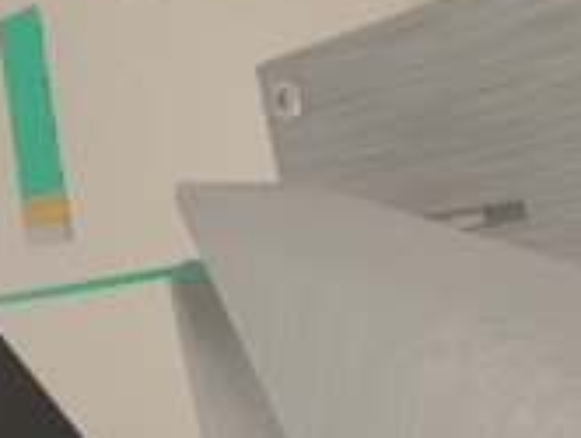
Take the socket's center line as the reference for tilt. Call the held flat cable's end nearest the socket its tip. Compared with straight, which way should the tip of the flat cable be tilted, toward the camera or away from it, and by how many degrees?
Away from the camera, 5°

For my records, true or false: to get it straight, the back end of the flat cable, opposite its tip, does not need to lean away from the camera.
True

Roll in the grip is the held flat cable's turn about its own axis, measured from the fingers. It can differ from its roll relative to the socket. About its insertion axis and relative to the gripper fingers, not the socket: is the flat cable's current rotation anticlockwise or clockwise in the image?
anticlockwise

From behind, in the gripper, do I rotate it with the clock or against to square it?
with

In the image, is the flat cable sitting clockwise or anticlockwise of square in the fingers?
anticlockwise

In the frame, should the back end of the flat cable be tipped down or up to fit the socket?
up

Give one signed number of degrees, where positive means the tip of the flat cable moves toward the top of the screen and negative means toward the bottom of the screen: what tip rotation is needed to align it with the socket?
-2

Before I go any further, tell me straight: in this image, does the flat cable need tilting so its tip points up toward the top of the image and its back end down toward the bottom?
No

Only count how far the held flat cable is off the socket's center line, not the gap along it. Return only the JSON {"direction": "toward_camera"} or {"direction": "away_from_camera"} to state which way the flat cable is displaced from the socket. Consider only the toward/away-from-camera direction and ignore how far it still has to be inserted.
{"direction": "away_from_camera"}

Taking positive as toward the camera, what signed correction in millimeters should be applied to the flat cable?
+2.5 mm
